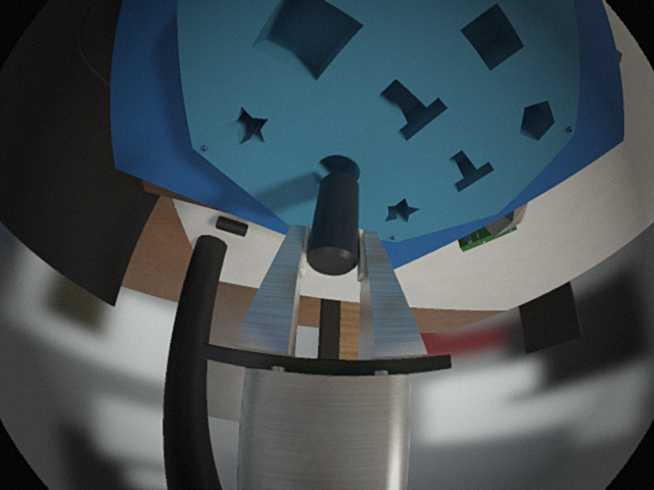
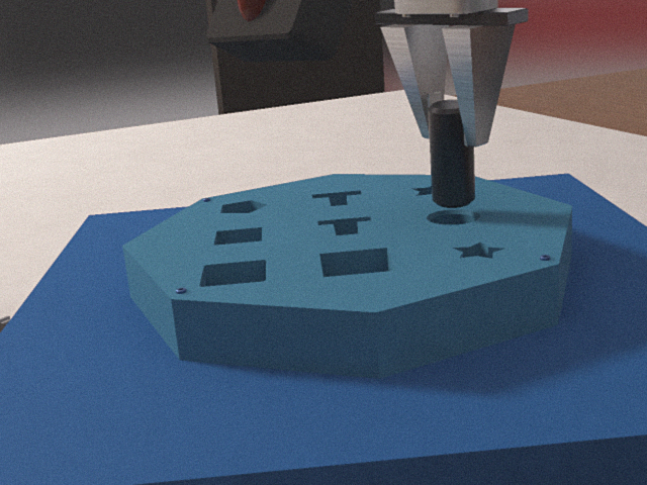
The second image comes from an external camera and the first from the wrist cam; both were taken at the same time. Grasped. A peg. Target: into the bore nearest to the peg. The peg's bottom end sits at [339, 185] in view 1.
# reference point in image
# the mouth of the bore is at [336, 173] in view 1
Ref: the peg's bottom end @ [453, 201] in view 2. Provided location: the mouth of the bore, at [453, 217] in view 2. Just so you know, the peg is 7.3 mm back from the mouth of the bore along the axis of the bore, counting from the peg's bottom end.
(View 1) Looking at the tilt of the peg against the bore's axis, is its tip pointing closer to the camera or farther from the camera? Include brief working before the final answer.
Tip at [339, 185]
50 mm back along its center line: [331, 260]
If it were straight, that would be at [338, 265]
The difference has a component of 3.8 px closer to the camera
At about 1.0 px/mm, that's 3.8 / 1.0 = 3.8 mm
Its tail end leans asin(3.8 / 50) = 4° that way, so its tip points farther from the camera
So: Farther
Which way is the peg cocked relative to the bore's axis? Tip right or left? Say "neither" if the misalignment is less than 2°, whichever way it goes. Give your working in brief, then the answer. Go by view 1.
Tip at [339, 185]
50 mm back along its center line: [331, 260]
If it were straight, that would be at [338, 265]
The difference has a component of 6.7 px left
At about 2.26 px/mm, that's 6.7 / 2.26 = 3.0 mm
Its tail end leans asin(3.0 / 50) = 3° that way, so its tip points right
So: Right
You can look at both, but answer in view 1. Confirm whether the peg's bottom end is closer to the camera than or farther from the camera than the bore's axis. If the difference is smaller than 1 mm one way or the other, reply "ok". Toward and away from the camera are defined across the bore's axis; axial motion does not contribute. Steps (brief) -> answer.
View 1: tip at [339, 185], bore at [336, 173]
View 2: tip at [453, 201], bore at [453, 217]
Let g be the gap along the axis, d the offset away from view 1's camera, and s the offset to the right in view 1
s ≈ 2.2 mm
In view 1 it looks 7.2 mm out along the axis: 0.66 g + 0.75 d - 0.01 s = 7.2
In view 2 it looks 8.1 mm out along the axis: 0.96 g + 0.21 d + 0.2 s = 8.1
Solving: g = 7.3 mm, d = 3.2 mm
So: Farther
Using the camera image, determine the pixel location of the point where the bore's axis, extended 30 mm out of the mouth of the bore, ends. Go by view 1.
[334, 213]
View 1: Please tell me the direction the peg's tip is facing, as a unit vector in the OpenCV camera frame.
[0.11, -0.81, 0.57]
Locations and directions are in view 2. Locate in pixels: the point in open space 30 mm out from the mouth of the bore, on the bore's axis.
[451, 161]
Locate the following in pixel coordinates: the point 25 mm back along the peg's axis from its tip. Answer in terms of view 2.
[452, 156]
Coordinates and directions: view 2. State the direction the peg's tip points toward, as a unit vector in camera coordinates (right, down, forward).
[0.09, 0.91, 0.40]
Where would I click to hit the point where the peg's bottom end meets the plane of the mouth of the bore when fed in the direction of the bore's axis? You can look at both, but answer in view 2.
[454, 214]
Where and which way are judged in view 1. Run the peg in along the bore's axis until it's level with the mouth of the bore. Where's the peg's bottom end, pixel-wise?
[339, 177]
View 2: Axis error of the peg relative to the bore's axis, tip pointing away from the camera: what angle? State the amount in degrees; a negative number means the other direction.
5
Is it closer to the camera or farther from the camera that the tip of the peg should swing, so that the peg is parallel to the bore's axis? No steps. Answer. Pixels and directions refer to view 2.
Closer
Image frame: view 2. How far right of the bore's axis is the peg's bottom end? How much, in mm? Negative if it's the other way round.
0.6
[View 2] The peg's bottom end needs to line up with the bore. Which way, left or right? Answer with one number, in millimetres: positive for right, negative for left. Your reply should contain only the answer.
-0.6
